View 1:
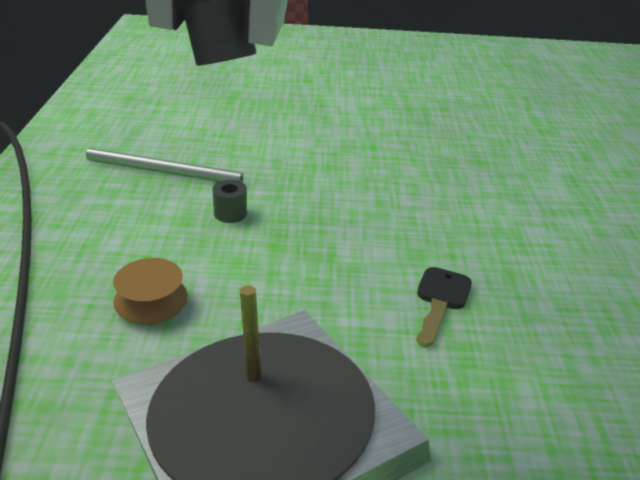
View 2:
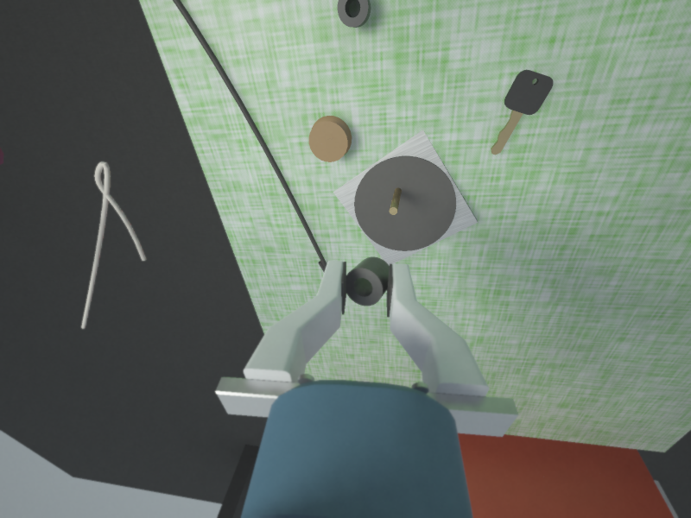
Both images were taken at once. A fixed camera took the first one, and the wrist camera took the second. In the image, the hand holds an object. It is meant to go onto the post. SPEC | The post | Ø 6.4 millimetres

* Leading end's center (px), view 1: [226, 59]
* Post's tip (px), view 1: [247, 290]
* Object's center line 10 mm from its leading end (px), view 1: [219, 28]
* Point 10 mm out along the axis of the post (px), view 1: [246, 269]
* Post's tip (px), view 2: [393, 211]
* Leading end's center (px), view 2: [375, 274]
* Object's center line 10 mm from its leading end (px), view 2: [368, 281]
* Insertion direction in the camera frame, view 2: [0.22, -0.52, 0.83]
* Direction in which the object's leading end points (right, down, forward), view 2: [0.41, -0.31, 0.86]
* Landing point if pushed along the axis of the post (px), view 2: [391, 209]
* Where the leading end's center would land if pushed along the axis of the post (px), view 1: [244, 288]
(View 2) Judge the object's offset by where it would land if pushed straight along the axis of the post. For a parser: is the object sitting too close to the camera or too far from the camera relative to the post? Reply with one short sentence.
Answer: It is too close to the camera.
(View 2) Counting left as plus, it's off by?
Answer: 2 mm
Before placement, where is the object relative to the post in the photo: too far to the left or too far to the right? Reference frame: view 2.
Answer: It's too far to the left.
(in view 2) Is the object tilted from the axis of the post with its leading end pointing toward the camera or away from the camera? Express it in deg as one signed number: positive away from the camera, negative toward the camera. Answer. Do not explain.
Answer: +10
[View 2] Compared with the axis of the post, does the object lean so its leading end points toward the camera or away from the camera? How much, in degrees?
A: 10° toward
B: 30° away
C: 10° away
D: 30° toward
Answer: C
